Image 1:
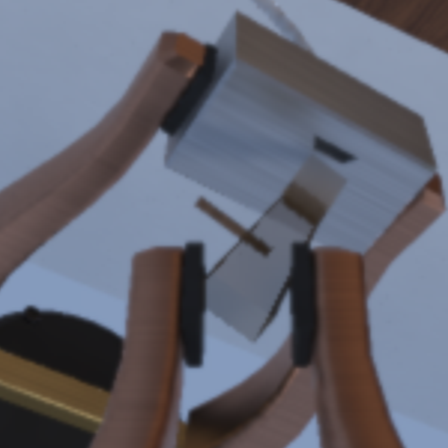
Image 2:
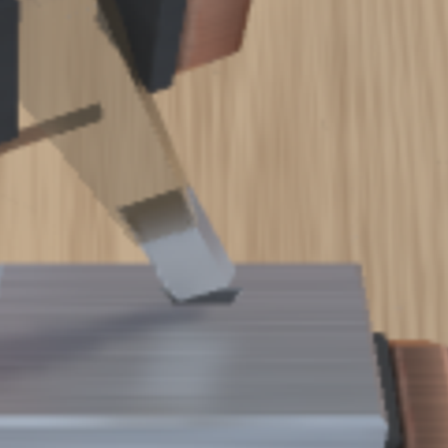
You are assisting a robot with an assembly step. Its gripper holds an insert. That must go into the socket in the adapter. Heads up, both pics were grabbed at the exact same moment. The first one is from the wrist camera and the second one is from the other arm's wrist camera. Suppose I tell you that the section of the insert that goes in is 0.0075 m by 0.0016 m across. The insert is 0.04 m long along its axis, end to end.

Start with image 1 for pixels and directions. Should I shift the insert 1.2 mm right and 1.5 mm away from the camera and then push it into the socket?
Not yet. That move goes the wrong way. Tilt the insert's rear end 21.5° right and 7.0° away from the camera, pivoting on its leading end. Turn it 2.4° clockwise, as seen from its rear end. Shift the insert 1.2 mm right and 1.5 mm toward the camera. Then slide it straight in.
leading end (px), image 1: (327, 169)
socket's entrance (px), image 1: (332, 152)
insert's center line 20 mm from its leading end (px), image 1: (284, 231)
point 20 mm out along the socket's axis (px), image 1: (342, 223)
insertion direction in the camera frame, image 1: [-0.01, -0.62, 0.78]
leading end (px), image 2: (203, 288)
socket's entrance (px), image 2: (202, 295)
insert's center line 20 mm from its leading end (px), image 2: (127, 158)
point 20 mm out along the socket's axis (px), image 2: (205, 138)
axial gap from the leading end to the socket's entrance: 2.8 mm
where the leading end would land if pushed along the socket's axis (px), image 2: (202, 308)
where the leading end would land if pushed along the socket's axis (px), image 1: (326, 160)
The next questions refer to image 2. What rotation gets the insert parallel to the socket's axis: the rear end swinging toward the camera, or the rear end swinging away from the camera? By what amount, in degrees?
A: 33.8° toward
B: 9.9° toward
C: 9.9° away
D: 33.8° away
C
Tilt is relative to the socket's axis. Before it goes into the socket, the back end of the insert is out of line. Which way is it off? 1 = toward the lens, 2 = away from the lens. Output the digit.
1
